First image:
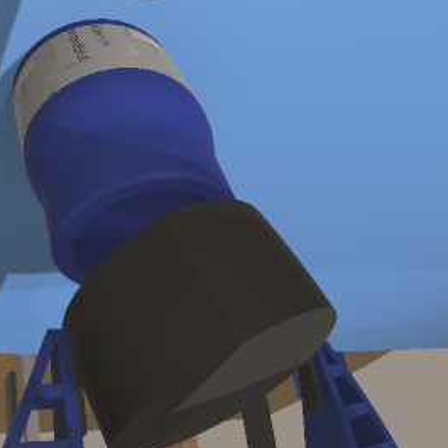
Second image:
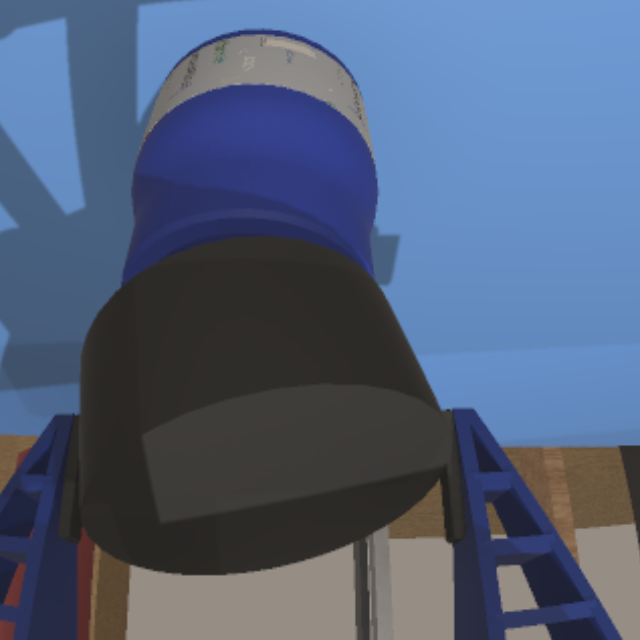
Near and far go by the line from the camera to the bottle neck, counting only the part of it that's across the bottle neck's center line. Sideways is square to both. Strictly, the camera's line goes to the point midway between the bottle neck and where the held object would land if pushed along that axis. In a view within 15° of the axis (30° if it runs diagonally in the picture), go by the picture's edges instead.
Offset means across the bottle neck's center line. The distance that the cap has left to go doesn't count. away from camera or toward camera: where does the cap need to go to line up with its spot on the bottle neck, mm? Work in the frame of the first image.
away from camera, 3.6 mm
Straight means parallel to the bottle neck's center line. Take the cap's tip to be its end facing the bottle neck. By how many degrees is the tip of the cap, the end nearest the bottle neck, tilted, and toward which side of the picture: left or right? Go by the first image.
16° to the left
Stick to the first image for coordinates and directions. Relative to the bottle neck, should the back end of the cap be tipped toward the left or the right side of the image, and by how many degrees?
Toward the left side, 16 degrees
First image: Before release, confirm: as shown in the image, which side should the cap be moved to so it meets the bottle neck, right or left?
Left
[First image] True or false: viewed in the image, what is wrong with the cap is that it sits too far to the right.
True
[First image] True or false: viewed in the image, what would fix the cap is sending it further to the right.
False
